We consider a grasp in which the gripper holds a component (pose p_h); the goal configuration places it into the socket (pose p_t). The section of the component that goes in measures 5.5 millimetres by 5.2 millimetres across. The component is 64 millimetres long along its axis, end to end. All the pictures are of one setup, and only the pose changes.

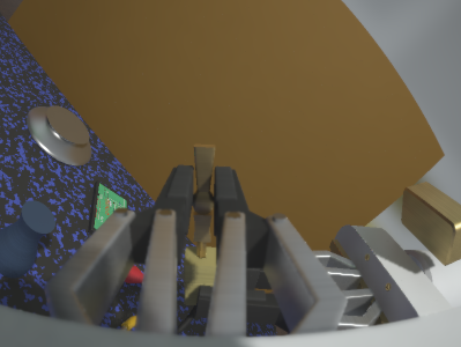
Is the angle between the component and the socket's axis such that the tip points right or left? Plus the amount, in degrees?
0.0°
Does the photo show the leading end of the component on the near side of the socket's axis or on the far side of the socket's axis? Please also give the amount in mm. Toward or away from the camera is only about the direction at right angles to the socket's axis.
0.0 mm
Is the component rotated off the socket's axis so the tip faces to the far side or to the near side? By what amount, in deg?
0.0°
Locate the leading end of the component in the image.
(201, 255)

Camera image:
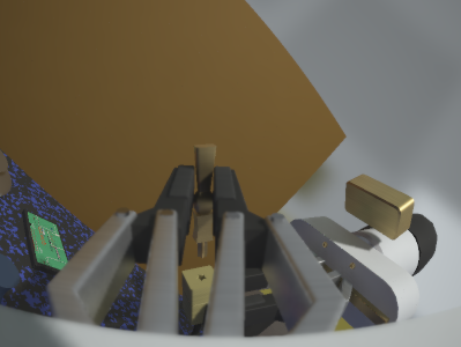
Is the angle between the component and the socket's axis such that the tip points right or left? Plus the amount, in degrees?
right, 0.3°
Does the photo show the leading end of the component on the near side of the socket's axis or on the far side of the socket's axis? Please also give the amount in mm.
far side, 0.1 mm
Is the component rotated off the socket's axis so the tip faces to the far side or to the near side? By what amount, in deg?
near side, 0.1°
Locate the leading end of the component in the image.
(202, 255)

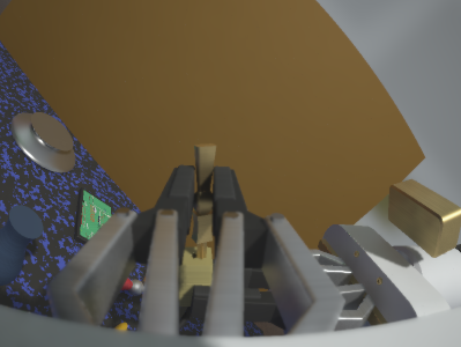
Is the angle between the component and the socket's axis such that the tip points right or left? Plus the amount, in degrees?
0.0°
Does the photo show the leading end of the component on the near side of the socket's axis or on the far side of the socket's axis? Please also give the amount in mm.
near side, 1.3 mm
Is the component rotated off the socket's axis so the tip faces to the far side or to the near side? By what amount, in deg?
0.0°
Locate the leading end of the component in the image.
(201, 257)

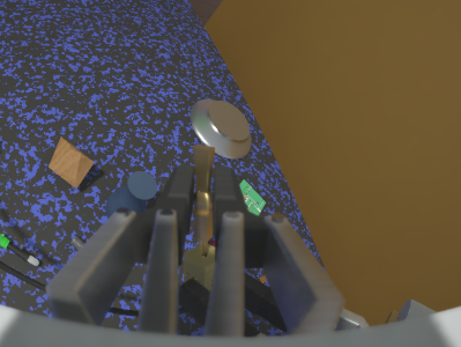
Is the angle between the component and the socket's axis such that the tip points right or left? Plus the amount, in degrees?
right, 1.0°
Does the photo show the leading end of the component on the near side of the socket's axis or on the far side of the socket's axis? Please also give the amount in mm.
near side, 4.1 mm
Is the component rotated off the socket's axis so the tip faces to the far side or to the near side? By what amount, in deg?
far side, 4.9°
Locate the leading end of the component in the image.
(203, 252)

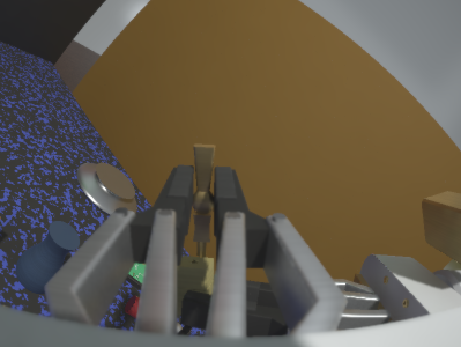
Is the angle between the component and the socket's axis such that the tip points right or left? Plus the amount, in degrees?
left, 1.1°
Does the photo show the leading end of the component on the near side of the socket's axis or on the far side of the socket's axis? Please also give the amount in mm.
far side, 1.6 mm
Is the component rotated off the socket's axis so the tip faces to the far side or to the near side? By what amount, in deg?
far side, 17.2°
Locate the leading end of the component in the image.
(201, 255)

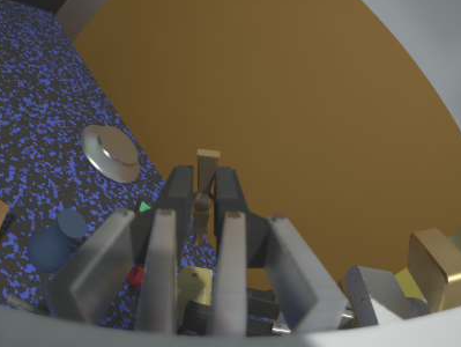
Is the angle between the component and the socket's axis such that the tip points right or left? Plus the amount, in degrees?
left, 2.9°
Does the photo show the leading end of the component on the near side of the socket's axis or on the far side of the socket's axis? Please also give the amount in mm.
far side, 1.2 mm
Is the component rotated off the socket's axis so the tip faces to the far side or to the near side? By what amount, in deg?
far side, 21.5°
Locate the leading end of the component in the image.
(197, 242)
